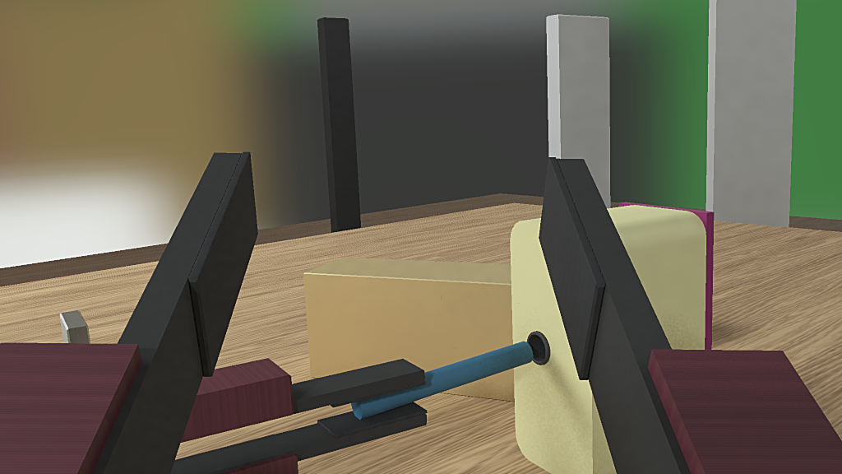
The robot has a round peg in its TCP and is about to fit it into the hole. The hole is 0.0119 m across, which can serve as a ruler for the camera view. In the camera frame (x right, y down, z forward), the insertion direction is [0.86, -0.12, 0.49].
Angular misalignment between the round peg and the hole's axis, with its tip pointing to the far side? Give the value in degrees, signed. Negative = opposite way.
-1
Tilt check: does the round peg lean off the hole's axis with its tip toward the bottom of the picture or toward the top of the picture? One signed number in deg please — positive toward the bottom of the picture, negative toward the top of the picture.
-3
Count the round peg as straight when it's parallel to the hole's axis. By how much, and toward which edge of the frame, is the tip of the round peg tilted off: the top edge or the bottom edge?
3° toward the top edge
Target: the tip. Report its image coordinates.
(526, 352)
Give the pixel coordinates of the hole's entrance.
(536, 348)
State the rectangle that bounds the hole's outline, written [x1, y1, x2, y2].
[528, 335, 545, 361]
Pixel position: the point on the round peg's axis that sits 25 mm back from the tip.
(478, 367)
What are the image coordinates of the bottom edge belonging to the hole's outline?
(540, 361)
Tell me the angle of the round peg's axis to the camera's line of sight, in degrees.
56
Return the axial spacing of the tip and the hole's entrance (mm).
6
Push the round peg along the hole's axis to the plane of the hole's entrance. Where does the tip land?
(537, 349)
